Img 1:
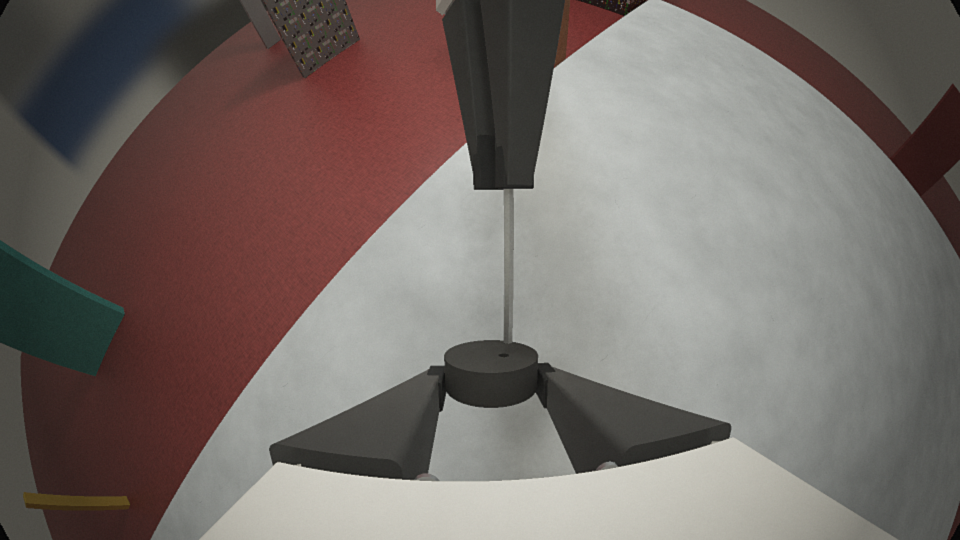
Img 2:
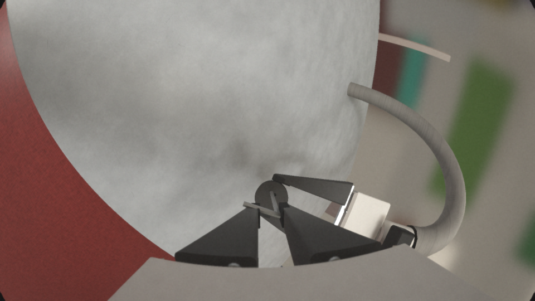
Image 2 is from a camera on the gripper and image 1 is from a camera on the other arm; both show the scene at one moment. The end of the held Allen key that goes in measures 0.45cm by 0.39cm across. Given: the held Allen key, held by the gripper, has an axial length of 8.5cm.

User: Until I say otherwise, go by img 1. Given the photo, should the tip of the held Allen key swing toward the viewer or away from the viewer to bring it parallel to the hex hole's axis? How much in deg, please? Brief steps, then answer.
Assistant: If it were straight, the held Allen key would be seen about 72° from end-on
It's seen about 65° from end-on
Its rear end leans 72 - 65 = 7° toward the viewer, so its tip points away from the viewer
Answer: Toward, 7 degrees
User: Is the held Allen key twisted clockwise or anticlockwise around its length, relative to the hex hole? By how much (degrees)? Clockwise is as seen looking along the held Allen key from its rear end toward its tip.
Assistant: Can't tell exactly from this view: somewhere between 32 degrees clockwise and 16 degrees anticlockwise. A closer look or another angle would help.
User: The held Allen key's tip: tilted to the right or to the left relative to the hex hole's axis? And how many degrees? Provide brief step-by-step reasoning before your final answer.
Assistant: Tip at [507, 342]
50 mm back along its center line: [508, 232]
If it were straight, that would be at [508, 231]
The difference has a component of 0.7 px to the right
At about 2.33 px/mm, that's 0.7 / 2.33 = 0.3 mm
Its rear end leans asin(0.3 / 50) = 0° that way
Answer: 0 degrees
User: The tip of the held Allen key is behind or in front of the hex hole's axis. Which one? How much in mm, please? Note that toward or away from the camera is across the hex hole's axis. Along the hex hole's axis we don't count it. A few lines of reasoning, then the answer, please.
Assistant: Tip at [507, 342], hex hole at [503, 355]
Gap along the axis ≈ 4.6 mm
Pushed straight in, it lands at [507, 351]
Its miss has a component of 3.6 px away from the viewer
Scale that way ≈ 0.75 px/mm
Offset = 3.6 / 0.75 = 4.8 mm
Answer: Behind, 4.8 mm
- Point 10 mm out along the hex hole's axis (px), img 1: [503, 334]
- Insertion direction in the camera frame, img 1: [0.01, 0.99, 0.10]
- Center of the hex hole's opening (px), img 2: [274, 194]
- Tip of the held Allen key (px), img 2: [271, 192]
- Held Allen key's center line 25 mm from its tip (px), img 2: [272, 197]
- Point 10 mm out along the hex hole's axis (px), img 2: [274, 196]
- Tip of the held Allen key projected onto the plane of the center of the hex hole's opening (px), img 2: [271, 191]
